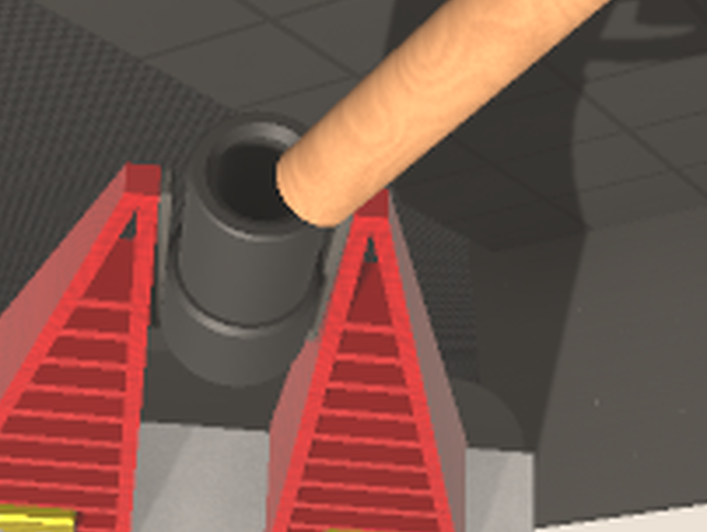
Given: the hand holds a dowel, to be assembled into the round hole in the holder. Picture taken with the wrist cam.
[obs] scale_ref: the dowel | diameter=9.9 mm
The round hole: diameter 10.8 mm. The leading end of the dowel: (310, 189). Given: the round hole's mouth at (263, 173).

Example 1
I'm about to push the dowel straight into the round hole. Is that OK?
No. Swing the dowel's tail end 22.7 deg to the left and 6.8 deg nearer to the camera, pivoting on its tip. Move the dowel 5 mm to the left and 2 mm further from the camera. Then slide it straight in.
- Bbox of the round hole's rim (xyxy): [215, 131, 310, 216]
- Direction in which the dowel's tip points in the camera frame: [-0.53, 0.33, 0.78]
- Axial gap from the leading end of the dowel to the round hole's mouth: 3 mm
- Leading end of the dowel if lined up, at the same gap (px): (266, 159)
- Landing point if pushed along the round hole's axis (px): (307, 203)
